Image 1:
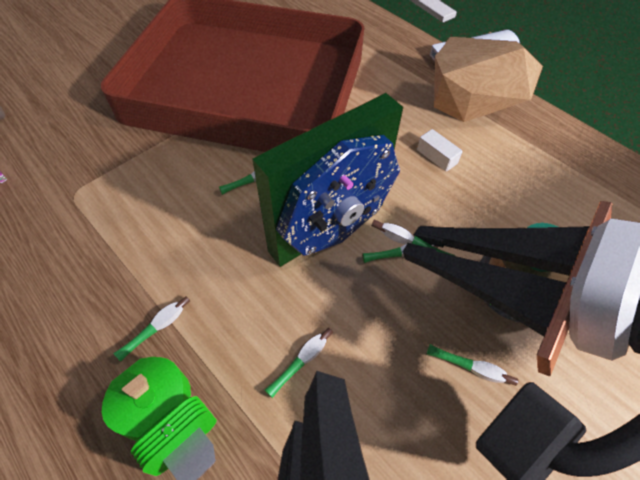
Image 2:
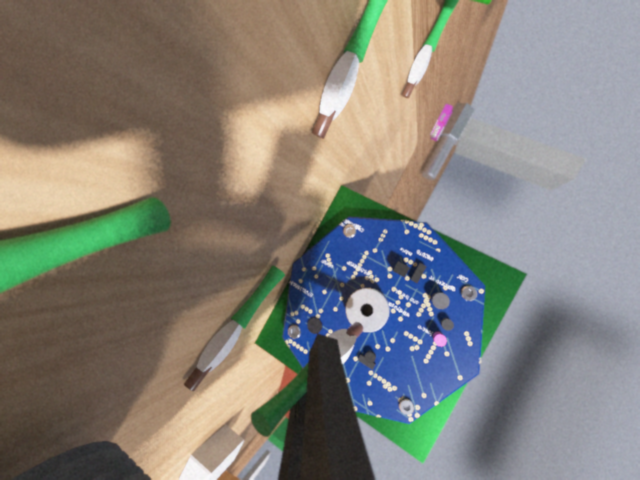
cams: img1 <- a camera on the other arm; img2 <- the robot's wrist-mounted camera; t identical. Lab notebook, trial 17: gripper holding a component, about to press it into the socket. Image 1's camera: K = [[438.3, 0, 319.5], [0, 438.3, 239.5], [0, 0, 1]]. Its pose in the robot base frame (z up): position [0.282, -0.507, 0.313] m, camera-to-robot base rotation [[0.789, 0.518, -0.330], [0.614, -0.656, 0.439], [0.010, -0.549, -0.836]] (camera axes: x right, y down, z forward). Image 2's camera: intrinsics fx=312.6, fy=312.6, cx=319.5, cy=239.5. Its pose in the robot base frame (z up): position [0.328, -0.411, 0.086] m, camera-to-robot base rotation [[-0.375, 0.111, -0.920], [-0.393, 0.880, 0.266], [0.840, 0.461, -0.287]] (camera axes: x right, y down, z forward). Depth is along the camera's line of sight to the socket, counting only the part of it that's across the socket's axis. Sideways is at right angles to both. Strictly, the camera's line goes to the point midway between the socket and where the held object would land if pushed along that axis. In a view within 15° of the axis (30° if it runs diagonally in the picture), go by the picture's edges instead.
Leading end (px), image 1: (372, 222)
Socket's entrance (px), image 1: (353, 215)
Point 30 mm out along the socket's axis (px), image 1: (382, 246)
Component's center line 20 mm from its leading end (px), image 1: (400, 235)
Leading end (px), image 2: (358, 327)
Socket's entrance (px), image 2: (366, 310)
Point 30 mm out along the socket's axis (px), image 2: (357, 316)
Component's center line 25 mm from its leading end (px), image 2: (325, 359)
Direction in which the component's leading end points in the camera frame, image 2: [0.56, -0.24, 0.79]
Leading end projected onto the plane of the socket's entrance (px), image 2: (362, 323)
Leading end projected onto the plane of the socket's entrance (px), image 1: (360, 210)

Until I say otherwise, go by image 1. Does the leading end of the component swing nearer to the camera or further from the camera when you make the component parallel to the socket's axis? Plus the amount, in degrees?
22 degrees further

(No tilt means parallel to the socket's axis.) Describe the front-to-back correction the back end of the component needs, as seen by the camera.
Leaning toward the camera

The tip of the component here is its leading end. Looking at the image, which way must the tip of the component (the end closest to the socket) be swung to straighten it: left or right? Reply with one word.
right

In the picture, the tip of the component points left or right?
left

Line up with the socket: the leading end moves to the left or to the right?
Left

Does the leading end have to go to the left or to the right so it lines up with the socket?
Left
